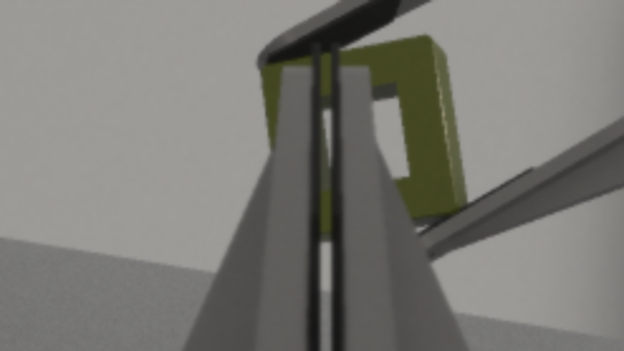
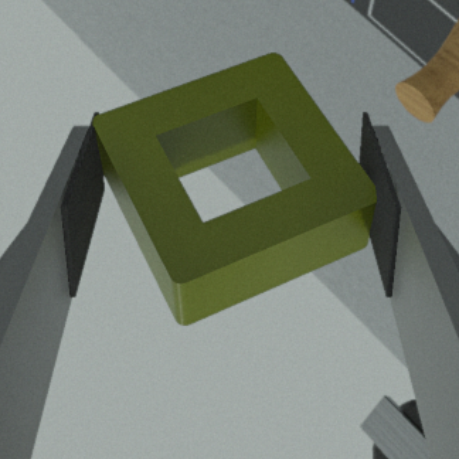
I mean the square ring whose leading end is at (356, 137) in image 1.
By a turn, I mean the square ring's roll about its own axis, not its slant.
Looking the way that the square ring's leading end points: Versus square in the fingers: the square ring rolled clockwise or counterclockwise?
Counterclockwise
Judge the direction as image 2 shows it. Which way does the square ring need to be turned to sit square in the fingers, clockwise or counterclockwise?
Clockwise
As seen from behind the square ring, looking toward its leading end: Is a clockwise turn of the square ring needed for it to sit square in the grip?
Yes
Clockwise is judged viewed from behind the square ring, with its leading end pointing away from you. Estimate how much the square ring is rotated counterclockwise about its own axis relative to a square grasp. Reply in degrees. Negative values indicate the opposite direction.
+26
